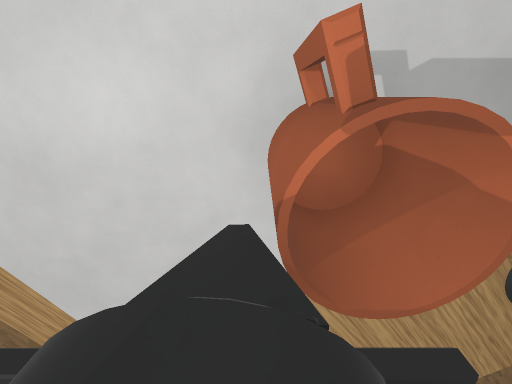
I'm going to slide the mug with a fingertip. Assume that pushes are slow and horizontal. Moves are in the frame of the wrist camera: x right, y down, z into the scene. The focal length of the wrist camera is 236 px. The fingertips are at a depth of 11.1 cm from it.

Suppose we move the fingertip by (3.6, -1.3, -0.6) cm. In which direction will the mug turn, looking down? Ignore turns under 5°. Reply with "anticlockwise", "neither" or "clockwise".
neither

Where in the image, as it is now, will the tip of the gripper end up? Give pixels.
(318, 203)

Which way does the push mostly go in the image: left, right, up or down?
right

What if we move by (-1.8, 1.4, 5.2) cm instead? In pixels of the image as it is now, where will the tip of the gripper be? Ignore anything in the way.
(218, 238)

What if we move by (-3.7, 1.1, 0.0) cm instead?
(160, 254)

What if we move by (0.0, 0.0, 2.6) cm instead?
(242, 223)

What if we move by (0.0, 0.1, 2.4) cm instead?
(242, 225)

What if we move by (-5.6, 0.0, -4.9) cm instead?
(14, 260)

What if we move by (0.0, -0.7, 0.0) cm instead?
(239, 215)

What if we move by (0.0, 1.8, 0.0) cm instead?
(239, 269)

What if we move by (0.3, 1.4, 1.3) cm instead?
(246, 253)
